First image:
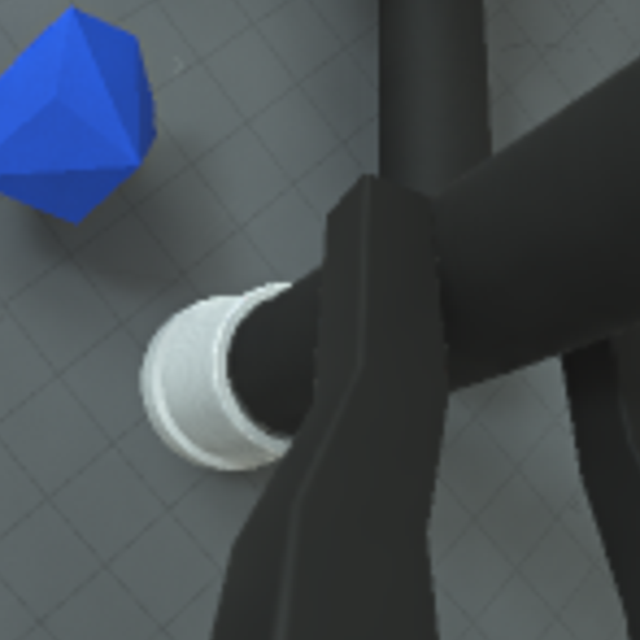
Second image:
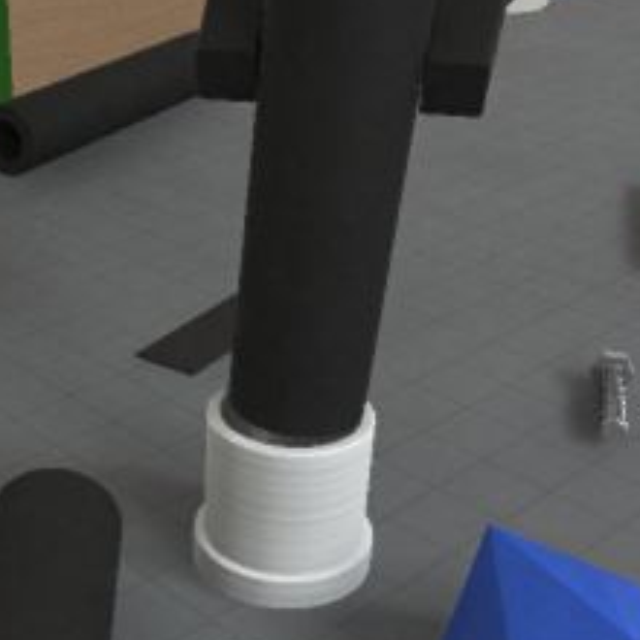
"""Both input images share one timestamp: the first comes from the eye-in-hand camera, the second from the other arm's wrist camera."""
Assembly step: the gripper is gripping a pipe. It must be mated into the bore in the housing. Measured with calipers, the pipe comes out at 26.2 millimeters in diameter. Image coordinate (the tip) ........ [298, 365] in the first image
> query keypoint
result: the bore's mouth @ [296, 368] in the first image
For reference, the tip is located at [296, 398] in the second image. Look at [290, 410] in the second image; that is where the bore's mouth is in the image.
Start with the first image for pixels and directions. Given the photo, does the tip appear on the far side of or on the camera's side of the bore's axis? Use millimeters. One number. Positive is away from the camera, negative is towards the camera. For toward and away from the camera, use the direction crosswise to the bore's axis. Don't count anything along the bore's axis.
-0.8
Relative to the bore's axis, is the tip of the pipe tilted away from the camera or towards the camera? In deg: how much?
away, 1°
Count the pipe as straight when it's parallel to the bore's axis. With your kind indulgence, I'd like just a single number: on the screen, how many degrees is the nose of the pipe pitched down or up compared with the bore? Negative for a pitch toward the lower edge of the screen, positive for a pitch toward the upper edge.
-5°
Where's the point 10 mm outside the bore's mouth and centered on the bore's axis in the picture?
[321, 361]
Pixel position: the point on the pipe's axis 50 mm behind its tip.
[443, 298]
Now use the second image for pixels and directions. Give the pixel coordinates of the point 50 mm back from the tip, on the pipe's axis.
[329, 149]
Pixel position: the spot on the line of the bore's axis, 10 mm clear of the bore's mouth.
[293, 364]
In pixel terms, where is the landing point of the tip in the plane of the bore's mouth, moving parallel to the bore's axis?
[295, 411]
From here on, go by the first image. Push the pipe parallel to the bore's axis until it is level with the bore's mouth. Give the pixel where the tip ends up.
[291, 367]
